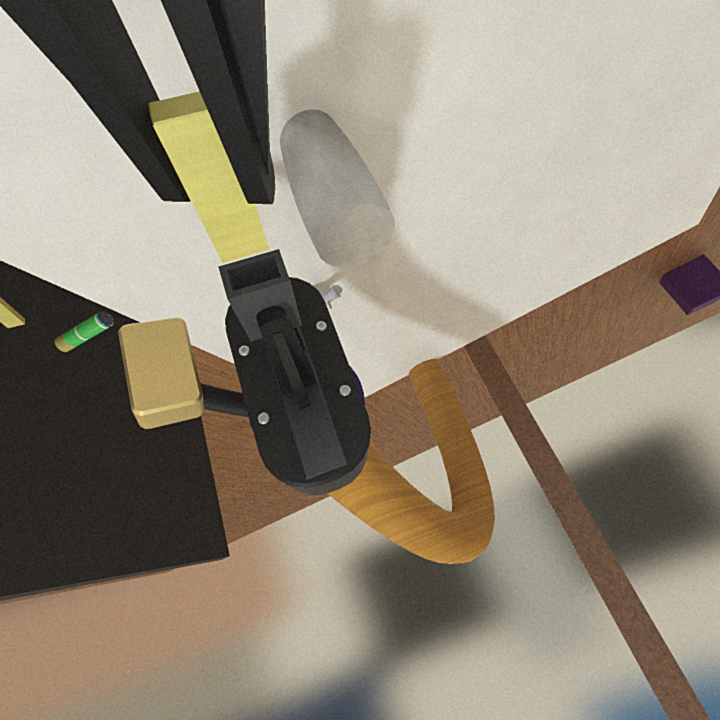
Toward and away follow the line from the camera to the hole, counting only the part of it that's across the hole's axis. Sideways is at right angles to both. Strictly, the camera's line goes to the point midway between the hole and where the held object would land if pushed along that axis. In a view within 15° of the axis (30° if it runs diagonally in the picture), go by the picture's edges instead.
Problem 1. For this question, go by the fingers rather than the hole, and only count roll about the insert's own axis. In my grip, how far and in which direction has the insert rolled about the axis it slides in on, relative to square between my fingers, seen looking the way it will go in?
21° counterclockwise

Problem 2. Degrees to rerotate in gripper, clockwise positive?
+21°

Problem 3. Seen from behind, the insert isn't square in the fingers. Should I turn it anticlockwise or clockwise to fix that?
clockwise
